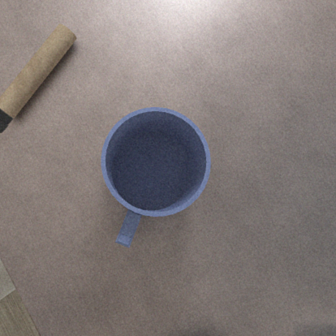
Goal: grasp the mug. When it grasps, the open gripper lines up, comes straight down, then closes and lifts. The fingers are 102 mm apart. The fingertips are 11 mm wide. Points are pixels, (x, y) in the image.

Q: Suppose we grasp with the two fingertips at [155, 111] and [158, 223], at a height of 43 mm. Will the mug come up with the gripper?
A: Yes
